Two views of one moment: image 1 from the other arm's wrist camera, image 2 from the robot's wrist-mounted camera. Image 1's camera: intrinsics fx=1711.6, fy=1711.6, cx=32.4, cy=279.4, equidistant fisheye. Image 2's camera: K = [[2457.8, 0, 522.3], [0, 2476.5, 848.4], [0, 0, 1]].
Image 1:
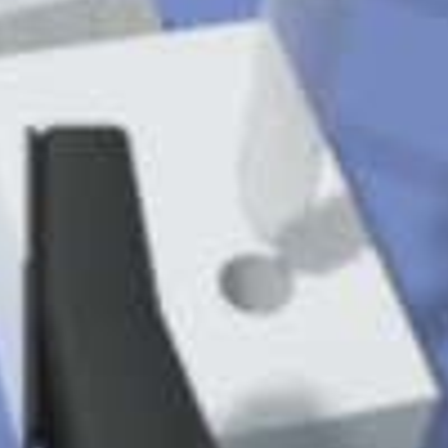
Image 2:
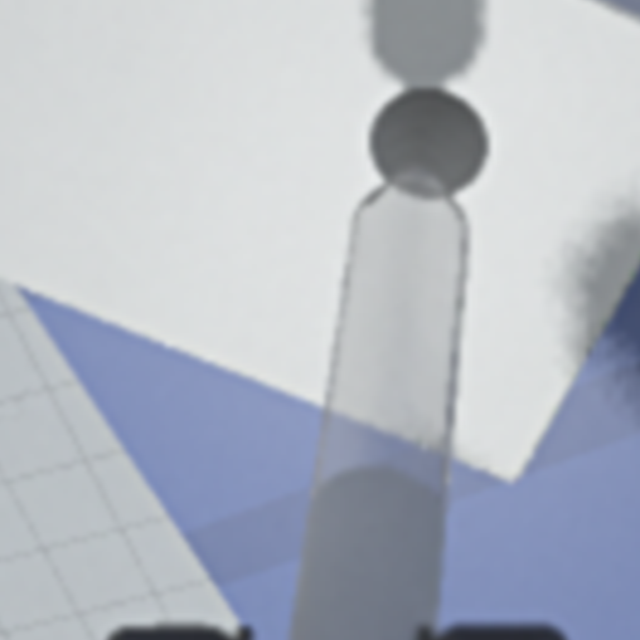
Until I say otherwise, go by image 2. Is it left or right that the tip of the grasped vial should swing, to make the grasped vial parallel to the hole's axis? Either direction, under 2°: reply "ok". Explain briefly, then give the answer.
Tip at (416, 179)
50 mm back along its center line: (377, 517)
If it were straight, that would be at (391, 514)
The difference has a component of 13.7 px left
At about 13.37 px/mm, that's 13.7 / 13.37 = 1.0 mm
Its back end leans asin(1.0 / 50) = 1° that way, so its tip points right
So: ok
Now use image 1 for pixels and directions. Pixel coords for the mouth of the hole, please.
(256, 283)
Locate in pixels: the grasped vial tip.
(267, 238)
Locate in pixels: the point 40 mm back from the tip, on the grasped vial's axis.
(303, 24)
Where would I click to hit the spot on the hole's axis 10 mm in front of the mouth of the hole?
(265, 239)
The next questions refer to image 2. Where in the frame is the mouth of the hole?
(428, 144)
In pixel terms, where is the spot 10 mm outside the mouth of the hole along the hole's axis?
(424, 199)
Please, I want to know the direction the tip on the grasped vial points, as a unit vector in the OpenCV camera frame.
[0.03, -0.70, 0.72]
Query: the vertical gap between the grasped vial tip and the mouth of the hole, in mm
8.6 mm
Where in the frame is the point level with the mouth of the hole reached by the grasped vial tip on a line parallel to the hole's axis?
(420, 132)
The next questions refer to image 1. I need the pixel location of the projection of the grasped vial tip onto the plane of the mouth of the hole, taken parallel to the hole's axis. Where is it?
(258, 276)
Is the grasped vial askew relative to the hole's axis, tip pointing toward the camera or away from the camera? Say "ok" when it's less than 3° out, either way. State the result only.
ok
